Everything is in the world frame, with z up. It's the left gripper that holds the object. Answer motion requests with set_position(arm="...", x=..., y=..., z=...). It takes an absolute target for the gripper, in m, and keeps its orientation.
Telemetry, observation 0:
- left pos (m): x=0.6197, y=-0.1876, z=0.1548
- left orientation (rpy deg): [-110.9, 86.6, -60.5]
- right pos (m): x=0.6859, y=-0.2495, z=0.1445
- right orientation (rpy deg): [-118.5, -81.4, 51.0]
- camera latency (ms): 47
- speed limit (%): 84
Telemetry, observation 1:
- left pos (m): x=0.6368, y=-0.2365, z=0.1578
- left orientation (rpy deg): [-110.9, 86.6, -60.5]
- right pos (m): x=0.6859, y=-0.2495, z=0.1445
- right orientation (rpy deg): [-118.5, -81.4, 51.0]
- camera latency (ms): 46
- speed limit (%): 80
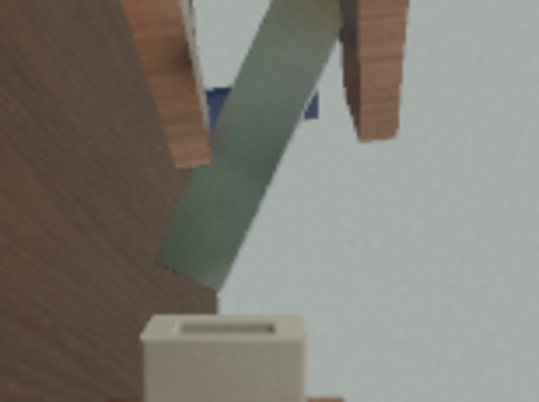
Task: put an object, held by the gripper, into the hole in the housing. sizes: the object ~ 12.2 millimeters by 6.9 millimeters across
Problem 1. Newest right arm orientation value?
[-118.5, -81.4, 51.0]
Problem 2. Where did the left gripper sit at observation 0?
x=0.6197, y=-0.1876, z=0.1548
